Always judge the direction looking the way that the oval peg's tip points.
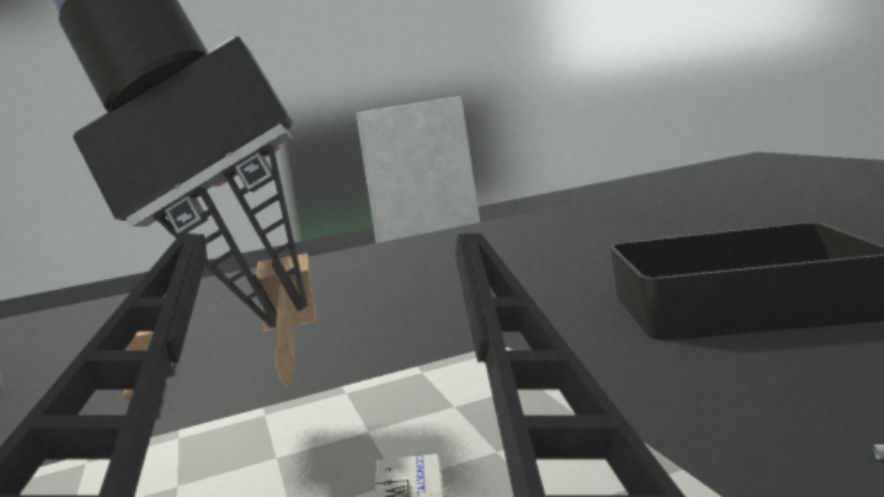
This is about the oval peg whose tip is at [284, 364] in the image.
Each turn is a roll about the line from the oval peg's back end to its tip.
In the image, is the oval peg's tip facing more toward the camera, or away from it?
Toward

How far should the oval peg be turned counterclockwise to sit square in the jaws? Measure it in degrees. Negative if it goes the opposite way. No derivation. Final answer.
-22.9

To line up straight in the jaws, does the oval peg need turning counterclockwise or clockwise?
Clockwise
